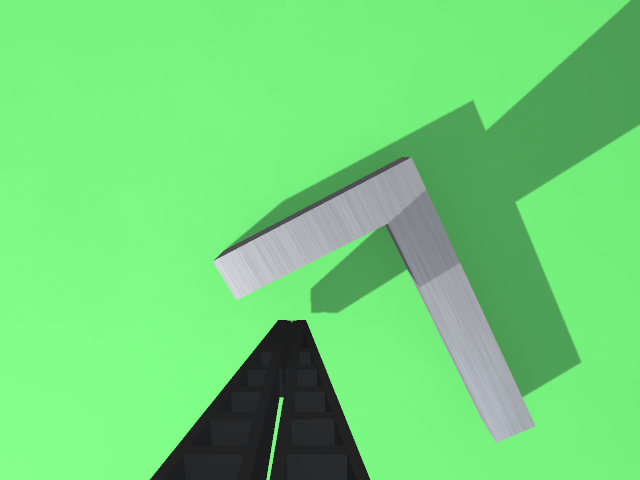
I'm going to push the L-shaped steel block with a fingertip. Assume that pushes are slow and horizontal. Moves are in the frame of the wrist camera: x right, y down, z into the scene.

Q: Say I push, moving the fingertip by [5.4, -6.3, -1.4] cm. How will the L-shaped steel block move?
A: It slides, and turns clockwise by about 35° (seen from above).
